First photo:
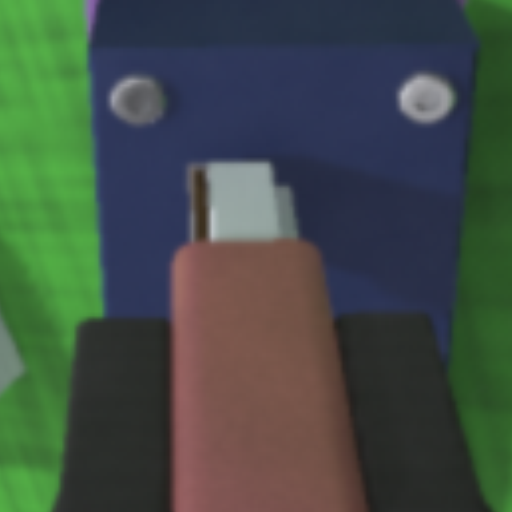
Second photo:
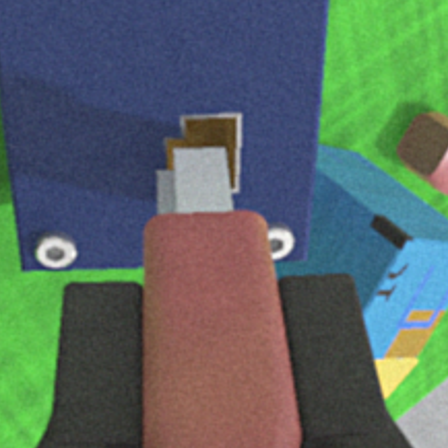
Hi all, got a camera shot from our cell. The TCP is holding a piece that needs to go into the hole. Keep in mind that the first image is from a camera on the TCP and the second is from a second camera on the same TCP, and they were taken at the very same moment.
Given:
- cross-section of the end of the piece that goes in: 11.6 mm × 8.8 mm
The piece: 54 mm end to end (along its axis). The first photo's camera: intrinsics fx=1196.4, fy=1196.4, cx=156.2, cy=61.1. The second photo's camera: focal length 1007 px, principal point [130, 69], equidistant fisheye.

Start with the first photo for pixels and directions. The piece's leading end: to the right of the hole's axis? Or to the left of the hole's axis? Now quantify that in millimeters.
Right, 2 mm
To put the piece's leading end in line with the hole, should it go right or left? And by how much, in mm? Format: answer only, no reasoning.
Left, 2 mm
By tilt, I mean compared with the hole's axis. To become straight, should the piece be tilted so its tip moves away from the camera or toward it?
It should be tilted so its tip moves away from the camera.
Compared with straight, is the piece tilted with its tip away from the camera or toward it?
It's tilted with its tip toward the camera.
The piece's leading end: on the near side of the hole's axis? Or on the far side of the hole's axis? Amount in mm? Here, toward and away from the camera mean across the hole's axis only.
Near side, 3 mm
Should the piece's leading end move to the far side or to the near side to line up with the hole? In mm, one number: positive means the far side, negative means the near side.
3
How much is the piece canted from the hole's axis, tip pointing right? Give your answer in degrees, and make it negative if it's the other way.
-1
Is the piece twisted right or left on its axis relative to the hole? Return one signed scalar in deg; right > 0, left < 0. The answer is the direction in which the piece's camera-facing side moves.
0
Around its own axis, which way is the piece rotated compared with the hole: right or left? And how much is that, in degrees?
0 deg
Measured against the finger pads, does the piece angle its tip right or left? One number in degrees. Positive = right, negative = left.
0
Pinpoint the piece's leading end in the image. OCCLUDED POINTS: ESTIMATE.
[239, 205]
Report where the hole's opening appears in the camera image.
[224, 213]
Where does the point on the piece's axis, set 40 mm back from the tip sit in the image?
[264, 488]
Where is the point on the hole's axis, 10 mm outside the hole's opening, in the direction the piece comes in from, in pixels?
[225, 264]
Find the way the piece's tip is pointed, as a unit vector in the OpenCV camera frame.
[0.01, -0.47, 0.88]
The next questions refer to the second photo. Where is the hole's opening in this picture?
[210, 154]
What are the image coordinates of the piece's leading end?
[199, 184]
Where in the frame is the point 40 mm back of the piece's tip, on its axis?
[217, 407]
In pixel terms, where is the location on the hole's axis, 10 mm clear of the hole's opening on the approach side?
[217, 200]
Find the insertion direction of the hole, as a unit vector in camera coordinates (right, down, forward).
[-0.02, -0.51, 0.86]
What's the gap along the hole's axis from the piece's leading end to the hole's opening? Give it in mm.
3 mm
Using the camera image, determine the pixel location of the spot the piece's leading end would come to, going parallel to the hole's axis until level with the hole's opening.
[197, 172]
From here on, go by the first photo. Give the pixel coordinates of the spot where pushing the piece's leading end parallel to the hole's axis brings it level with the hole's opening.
[238, 192]
